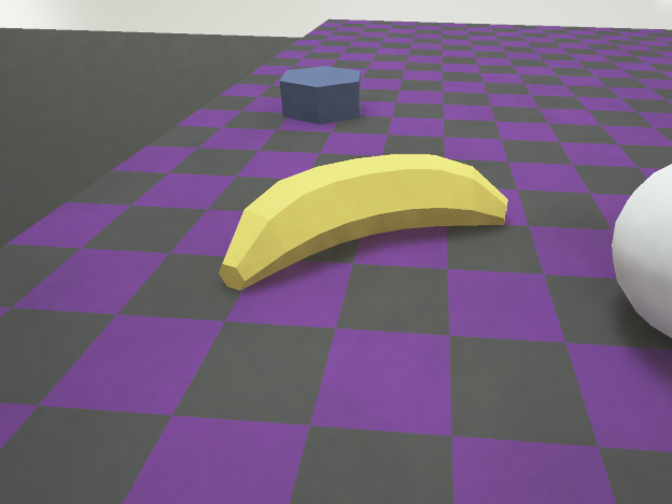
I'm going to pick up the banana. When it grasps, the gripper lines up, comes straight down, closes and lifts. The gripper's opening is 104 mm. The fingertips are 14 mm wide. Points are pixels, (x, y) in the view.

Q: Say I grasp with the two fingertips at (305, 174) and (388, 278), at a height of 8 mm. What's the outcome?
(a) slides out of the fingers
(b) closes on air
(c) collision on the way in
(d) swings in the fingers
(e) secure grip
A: e
